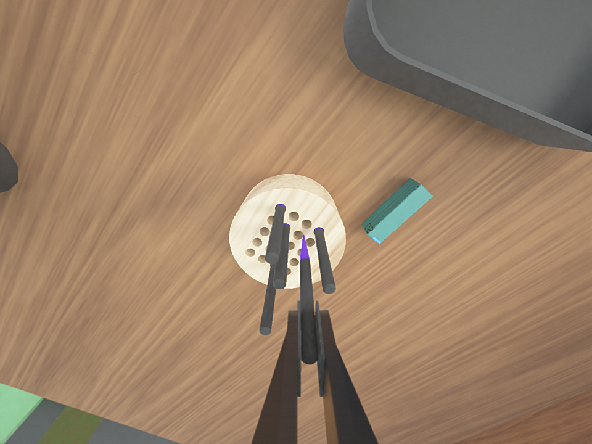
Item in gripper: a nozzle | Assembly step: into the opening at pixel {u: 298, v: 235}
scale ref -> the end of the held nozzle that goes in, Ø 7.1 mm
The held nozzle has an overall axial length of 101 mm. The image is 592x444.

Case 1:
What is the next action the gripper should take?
Shift the nozzle 5 mm to the left. Then push it straight in.
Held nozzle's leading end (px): (303, 235)
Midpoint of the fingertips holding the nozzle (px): (307, 317)
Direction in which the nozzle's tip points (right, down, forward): [0.00, -0.43, 0.90]
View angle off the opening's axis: 29.9°
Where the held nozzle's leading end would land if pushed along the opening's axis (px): (303, 235)
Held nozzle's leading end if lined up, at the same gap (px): (298, 235)
